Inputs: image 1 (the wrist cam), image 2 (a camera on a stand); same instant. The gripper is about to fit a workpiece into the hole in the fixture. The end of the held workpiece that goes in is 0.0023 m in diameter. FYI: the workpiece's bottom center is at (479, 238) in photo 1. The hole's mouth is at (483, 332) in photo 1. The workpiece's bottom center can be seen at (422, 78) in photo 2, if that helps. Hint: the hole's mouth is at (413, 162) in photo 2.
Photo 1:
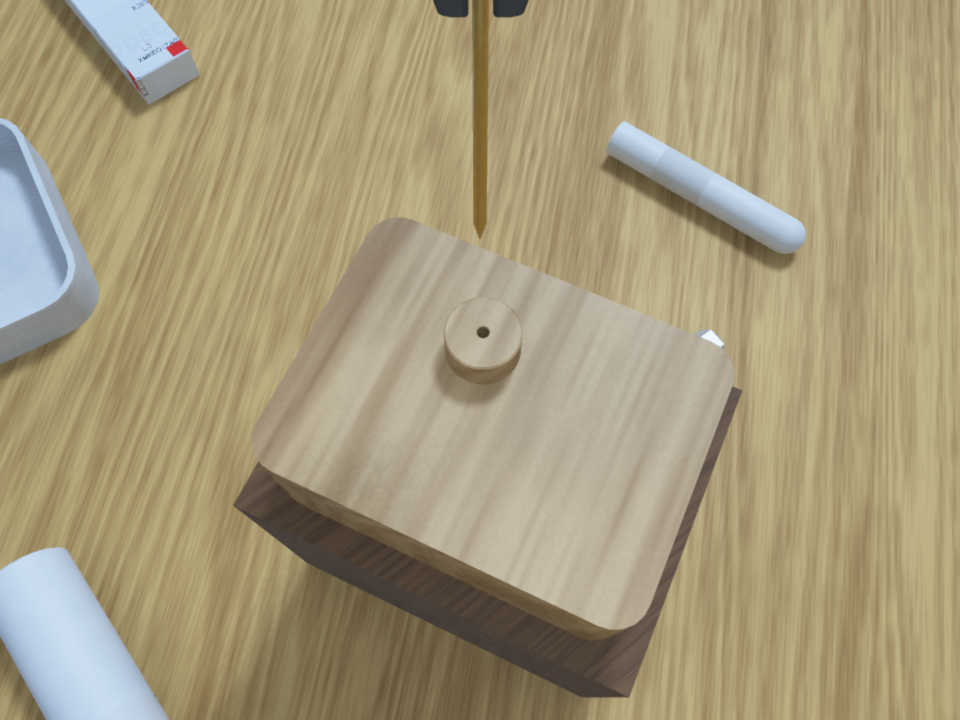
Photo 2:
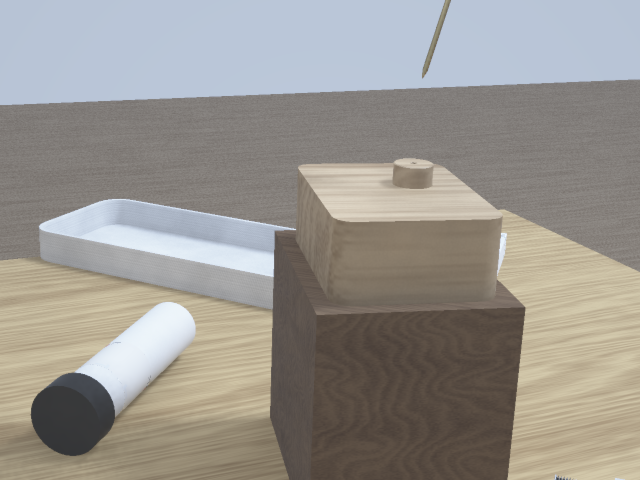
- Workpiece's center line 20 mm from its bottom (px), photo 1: (480, 140)
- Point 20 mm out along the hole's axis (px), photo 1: (483, 289)
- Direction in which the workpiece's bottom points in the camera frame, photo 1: [0.00, 0.66, 0.75]
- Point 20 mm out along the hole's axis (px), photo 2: (416, 116)
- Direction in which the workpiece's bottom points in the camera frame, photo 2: [-0.31, 0.95, 0.10]
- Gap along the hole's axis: 36 mm
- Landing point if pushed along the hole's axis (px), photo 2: (416, 162)
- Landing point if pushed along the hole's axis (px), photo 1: (480, 322)
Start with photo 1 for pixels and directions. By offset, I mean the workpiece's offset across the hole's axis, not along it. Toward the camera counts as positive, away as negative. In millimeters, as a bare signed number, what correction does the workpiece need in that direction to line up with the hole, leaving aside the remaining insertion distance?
2
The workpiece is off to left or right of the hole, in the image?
Left
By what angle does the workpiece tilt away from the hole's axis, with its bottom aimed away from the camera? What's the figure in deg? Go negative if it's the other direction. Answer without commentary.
-19
